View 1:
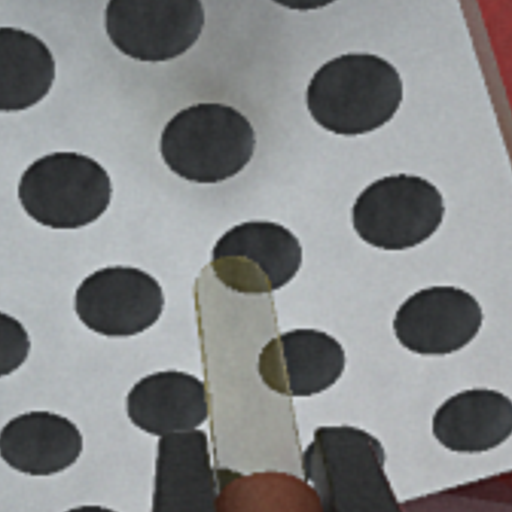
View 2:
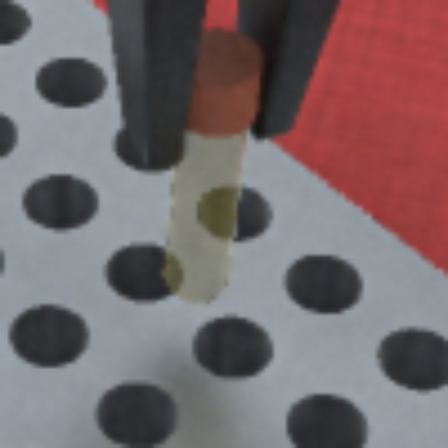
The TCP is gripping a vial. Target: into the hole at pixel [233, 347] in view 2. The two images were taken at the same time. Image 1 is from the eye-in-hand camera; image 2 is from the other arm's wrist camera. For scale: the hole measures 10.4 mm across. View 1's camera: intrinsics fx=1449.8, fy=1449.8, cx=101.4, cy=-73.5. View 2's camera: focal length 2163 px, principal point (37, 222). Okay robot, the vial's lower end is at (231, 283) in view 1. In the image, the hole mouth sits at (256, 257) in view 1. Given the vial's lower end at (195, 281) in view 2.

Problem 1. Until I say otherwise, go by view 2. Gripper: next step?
Shift the vial 6 mm right and 2 mm closer to the camera. Then guide it straight in.
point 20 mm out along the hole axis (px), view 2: (246, 243)
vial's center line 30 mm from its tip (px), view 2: (213, 111)
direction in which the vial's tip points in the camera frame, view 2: [-0.01, 0.68, 0.74]
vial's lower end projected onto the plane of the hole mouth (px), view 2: (190, 330)
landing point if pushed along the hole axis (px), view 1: (222, 227)
